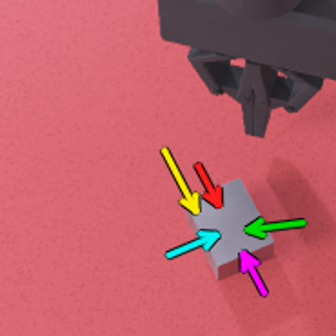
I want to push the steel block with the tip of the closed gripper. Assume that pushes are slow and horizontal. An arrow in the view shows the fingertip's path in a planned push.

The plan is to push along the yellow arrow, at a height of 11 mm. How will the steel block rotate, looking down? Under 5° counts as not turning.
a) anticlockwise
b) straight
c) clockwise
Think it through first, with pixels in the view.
The push goes from [164, 150] to [195, 210].
In the view, it goes mostly down.
The center of mass is at [229, 229].
The push's line passes left of the center of mass.
Pushing down, left of the center of mass, turns it counterclockwise.
Answer: a
